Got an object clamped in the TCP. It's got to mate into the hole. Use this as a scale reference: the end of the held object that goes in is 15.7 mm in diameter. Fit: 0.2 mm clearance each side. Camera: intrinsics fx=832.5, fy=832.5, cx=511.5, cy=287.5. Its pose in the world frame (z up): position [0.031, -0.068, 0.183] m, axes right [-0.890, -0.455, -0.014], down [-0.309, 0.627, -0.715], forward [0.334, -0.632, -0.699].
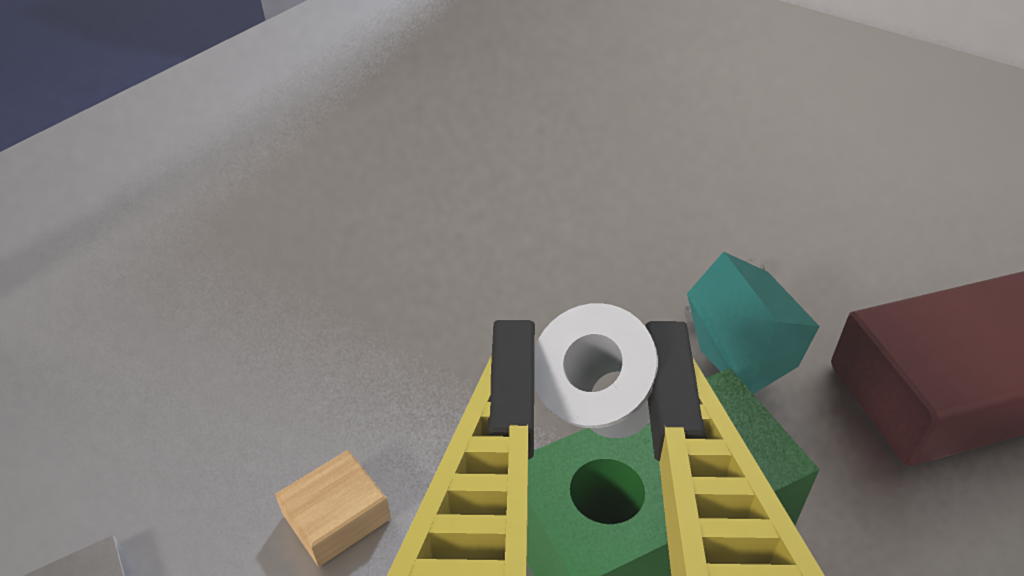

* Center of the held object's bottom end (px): [617, 397]
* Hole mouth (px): [607, 490]
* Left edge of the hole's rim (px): [570, 484]
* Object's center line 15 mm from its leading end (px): [601, 375]
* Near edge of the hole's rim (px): [603, 523]
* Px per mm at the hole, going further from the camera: 4.1
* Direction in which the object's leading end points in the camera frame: [0.29, 0.37, 0.88]
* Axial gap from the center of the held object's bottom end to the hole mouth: 0.0288 m
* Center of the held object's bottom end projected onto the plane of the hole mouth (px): [606, 481]
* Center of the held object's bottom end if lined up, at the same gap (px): [617, 406]
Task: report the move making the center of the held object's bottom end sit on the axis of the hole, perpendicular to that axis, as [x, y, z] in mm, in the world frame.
[-0.9, 2.1, 0.0]
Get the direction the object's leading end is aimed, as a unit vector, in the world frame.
[-0.08, -0.46, -0.89]
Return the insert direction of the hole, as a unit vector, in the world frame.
[0.00, 0.00, -1.00]
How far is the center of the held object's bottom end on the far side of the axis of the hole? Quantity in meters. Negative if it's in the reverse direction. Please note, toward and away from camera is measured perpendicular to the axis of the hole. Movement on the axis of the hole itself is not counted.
0.0023
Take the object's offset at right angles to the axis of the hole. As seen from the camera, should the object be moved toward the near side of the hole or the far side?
near
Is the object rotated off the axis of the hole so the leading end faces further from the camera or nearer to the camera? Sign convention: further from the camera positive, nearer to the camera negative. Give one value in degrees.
25
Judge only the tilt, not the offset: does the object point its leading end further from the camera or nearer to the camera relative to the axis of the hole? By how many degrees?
Further, 25°
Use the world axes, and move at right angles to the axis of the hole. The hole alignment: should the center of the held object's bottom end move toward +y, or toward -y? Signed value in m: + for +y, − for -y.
0.0021
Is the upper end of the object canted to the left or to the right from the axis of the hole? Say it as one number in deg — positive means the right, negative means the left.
-12
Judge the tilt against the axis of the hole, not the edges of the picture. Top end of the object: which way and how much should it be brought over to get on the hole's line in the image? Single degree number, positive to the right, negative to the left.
12°
